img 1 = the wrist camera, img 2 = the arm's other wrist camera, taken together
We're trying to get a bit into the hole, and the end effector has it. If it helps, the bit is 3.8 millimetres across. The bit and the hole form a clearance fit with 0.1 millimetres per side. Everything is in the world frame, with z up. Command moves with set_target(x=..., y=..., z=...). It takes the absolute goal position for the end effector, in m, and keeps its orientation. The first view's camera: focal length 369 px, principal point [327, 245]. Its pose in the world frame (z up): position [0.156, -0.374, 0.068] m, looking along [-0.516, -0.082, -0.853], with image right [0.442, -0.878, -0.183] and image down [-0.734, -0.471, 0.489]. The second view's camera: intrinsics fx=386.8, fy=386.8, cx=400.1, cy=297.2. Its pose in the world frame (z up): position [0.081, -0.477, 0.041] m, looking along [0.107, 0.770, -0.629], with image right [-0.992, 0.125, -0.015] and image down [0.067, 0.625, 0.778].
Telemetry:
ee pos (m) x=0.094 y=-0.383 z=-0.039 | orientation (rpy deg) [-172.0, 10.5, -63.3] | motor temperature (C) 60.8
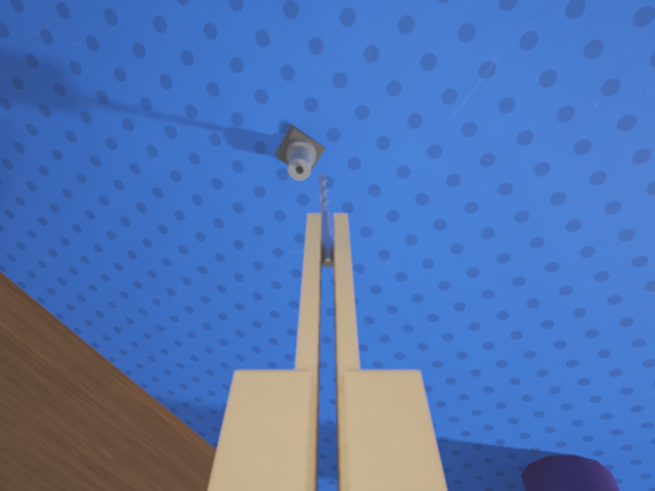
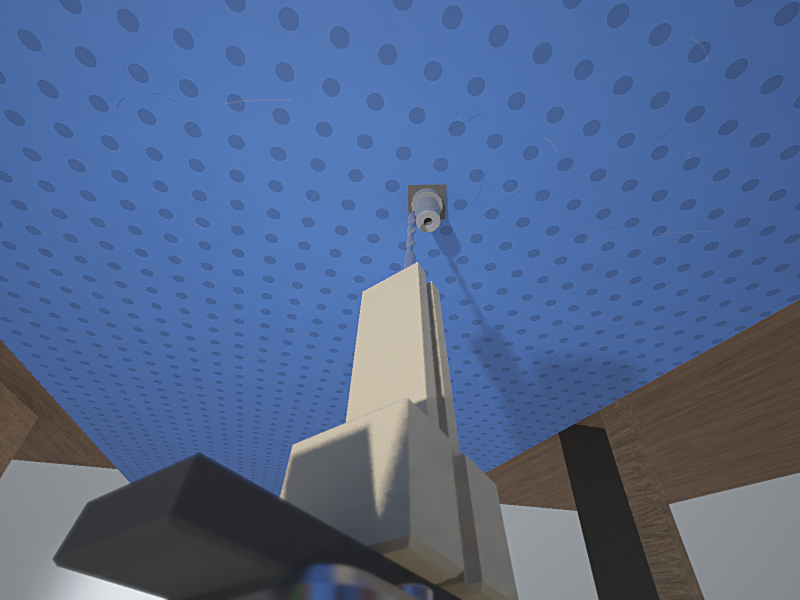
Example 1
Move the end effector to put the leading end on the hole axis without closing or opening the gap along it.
set_target(x=0.088, y=-0.374, z=-0.037)
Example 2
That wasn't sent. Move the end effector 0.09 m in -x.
set_target(x=0.004, y=-0.383, z=-0.039)
